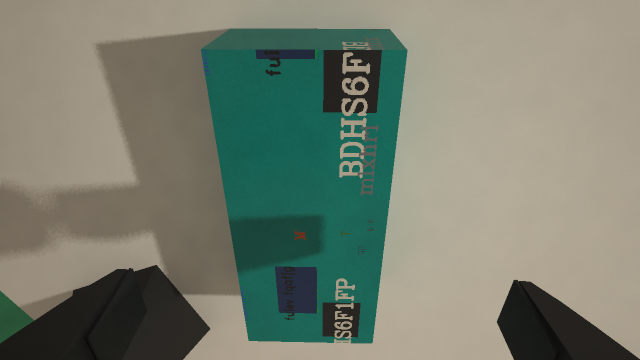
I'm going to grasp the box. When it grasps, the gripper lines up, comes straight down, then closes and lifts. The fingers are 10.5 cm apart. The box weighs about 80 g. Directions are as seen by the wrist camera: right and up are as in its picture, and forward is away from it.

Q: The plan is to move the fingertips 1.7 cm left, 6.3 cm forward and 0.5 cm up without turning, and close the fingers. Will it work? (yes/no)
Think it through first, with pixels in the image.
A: Open fingertips: (170, 239) and (397, 245)
Their height above the table: 2.1 cm
Way in: clear.
The fingers overlap it by 1.7 cm from their tips.
Width at the pads: 6.1 cm
Once gripped, the pads press on it head-on.
Weight: about 80 g
Center of mass: (310, 205), 2.0 cm horizontally from the middle of where it's gripped
The pads can hold that.
Answer: yes
